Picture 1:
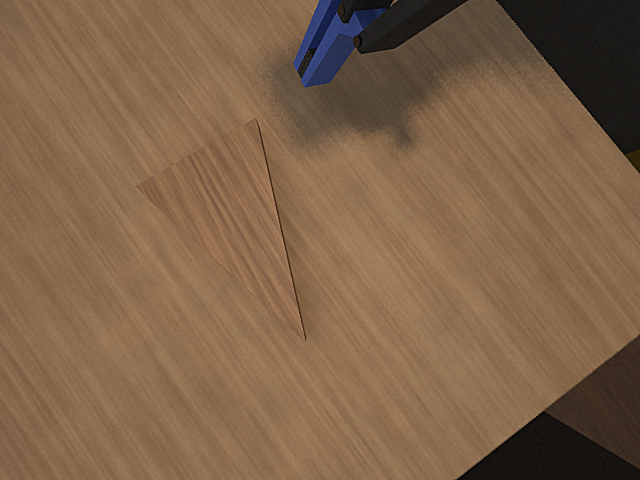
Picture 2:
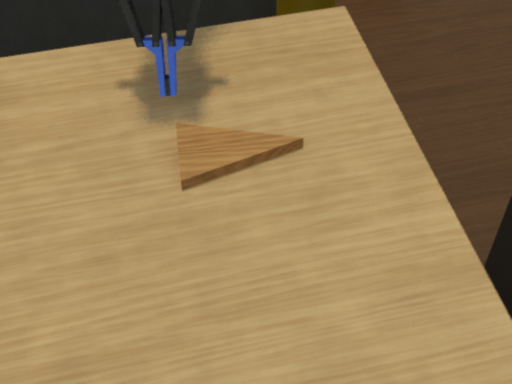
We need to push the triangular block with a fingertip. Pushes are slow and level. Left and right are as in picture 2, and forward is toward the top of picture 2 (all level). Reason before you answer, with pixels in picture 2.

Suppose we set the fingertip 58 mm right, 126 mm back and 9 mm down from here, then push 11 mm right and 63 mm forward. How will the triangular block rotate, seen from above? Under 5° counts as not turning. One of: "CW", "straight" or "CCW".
Center of mass: (220, 151)
Path: (222, 194) to (236, 144)
Looking along the push, its line passes 13 mm right of the center of mass.
Pushing on the right turns it counterclockwise.
Answer: CCW
